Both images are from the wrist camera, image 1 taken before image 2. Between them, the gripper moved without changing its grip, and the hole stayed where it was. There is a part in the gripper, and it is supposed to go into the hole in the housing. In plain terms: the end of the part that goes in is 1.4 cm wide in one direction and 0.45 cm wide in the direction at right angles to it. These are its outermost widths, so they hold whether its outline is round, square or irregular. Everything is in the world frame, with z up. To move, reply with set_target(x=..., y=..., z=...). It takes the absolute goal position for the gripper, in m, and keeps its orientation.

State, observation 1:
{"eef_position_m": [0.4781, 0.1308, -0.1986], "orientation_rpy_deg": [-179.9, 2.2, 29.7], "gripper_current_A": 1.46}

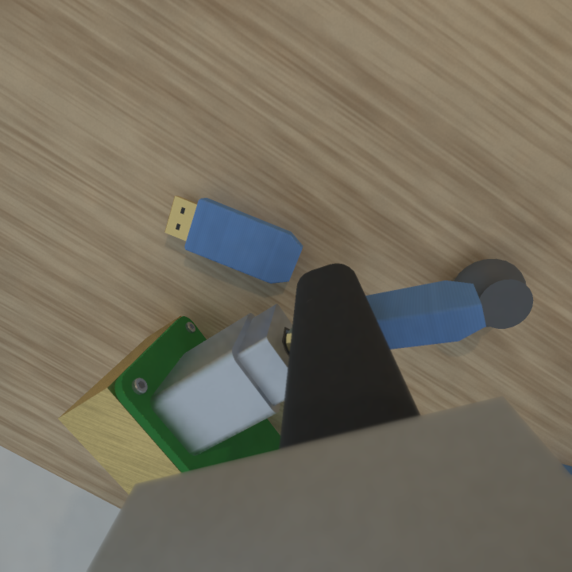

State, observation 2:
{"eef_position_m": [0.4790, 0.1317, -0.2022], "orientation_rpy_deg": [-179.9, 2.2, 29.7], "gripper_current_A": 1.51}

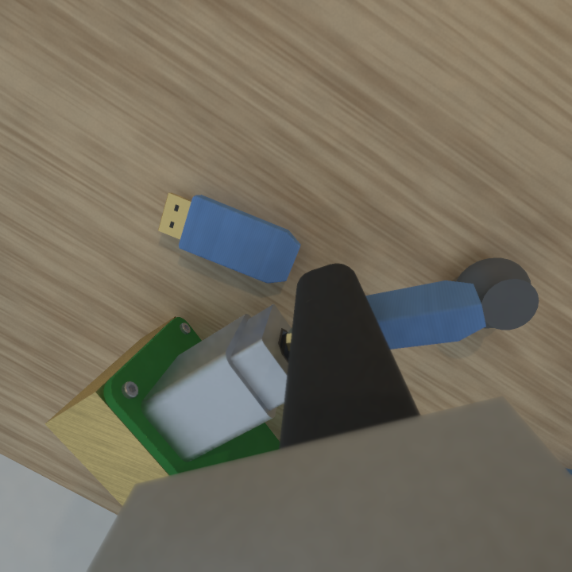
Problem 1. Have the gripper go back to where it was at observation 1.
set_target(x=0.4781, y=0.1308, z=-0.1986)
